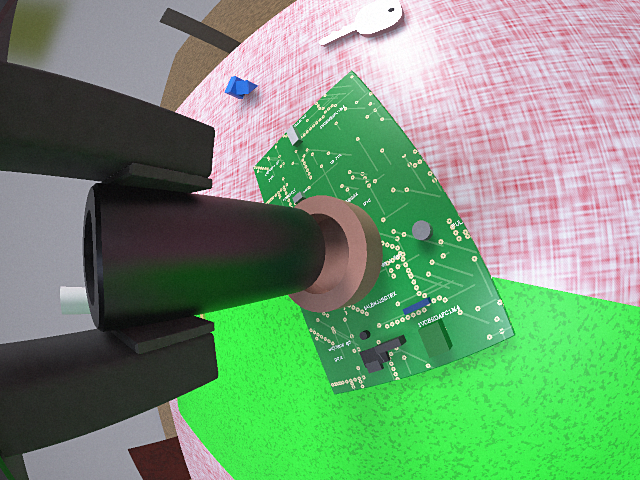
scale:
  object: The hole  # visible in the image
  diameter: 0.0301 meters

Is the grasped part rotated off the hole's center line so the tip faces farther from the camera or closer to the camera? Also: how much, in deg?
5 degrees farther
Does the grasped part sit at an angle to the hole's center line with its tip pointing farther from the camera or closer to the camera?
farther
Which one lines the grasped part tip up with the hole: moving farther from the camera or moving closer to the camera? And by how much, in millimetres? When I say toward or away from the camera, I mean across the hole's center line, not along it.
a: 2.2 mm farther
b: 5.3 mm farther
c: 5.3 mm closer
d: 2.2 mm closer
d
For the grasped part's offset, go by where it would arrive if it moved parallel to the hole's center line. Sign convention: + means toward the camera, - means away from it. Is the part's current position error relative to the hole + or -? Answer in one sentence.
The error is -.
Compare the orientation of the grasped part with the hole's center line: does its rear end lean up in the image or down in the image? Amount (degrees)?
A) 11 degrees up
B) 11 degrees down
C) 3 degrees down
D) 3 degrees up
C
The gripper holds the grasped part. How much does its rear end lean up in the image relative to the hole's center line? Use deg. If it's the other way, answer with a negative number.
-3
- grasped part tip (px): (289, 250)
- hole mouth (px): (314, 253)
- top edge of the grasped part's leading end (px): (289, 207)
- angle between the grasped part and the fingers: 7 degrees
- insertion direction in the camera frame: [0.62, 0.06, 0.78]
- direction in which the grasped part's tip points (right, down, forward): [0.55, 0.00, 0.83]
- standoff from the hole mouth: 11.0 mm
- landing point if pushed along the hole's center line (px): (310, 251)
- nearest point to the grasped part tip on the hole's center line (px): (293, 253)
